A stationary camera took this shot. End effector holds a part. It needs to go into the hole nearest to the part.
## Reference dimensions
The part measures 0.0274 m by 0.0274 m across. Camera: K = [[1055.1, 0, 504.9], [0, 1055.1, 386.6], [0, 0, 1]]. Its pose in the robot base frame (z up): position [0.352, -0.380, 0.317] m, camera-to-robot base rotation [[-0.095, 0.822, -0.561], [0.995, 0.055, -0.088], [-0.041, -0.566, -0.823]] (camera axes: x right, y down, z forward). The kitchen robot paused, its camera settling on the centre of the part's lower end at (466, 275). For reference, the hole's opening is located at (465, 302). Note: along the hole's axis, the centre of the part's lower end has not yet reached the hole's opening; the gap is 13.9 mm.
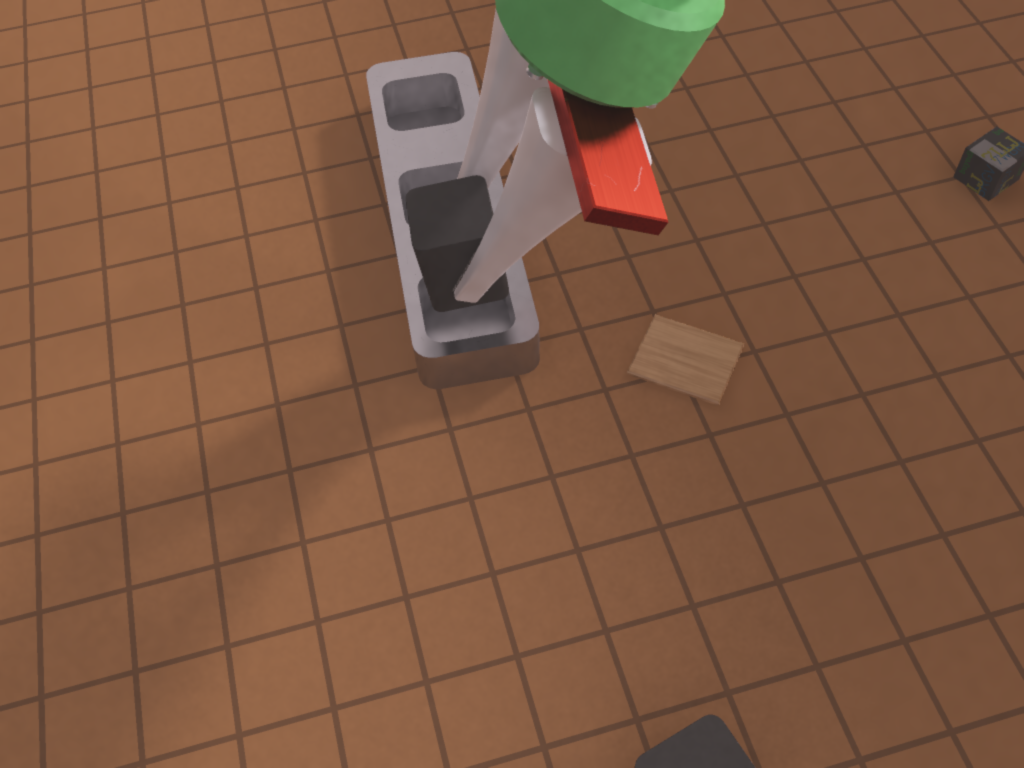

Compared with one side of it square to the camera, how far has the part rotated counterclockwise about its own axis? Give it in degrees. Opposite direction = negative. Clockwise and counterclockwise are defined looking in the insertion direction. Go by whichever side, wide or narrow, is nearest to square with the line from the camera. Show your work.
Across its leading end, its midline runs from (429, 283) to (504, 267)
Square to the camera, that would run from (429, 286) to (504, 265)
So it's rolled about 4° clockwise
Final answer: -4

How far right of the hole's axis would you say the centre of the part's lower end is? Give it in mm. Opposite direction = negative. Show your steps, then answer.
Leading end at (466, 275), hole at (465, 302)
Gap along the axis ≈ 13.9 mm
Pushed straight in, it lands at (469, 300)
Its miss has a component of 4.0 px right
Scale that way ≈ 2.75 px/mm
Offset = 4.0 / 2.75 = 1.5 mm
Final answer: 1.5

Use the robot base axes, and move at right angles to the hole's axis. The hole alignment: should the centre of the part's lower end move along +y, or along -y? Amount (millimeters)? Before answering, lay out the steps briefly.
Move right ≈ -1.4 mm, along [-0.20, 0.98, 0.00]
Move farther from the camera ≈ -0.5 mm, along [-0.98, -0.20, 0.00]
y: -1.4 × 0.98 + -0.5 × -0.2 = -1.3 mm
Final answer: -y, 1.3 mm

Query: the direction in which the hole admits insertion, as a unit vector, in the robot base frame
[0.00, 0.00, -1.00]

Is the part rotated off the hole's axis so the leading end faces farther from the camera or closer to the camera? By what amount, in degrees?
Farther, 2°

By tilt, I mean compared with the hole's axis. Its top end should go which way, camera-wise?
Away from the camera.

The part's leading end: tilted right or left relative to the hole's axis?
Right

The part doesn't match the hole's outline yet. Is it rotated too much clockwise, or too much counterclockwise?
It's rotated too much clockwise.

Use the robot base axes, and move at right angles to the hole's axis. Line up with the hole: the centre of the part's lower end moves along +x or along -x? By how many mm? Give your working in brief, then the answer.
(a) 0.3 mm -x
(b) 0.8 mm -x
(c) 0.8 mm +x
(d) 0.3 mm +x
Move right ≈ -1.4 mm, along [-0.20, 0.98, 0.00]
Move farther from the camera ≈ -0.5 mm, along [-0.98, -0.20, 0.00]
x: -1.4 × -0.2 + -0.5 × -0.98 = 0.8 mm
Final answer: c

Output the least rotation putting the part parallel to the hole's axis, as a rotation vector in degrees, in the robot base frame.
[-5, -3, 0]

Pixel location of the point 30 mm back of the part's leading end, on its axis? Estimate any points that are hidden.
(451, 220)

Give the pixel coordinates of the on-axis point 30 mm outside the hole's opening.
(459, 246)

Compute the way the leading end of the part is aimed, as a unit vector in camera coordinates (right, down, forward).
[0.14, 0.52, 0.84]

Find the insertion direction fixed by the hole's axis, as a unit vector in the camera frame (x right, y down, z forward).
[0.04, 0.57, 0.82]

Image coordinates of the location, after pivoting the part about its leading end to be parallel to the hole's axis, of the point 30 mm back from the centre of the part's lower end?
(460, 216)
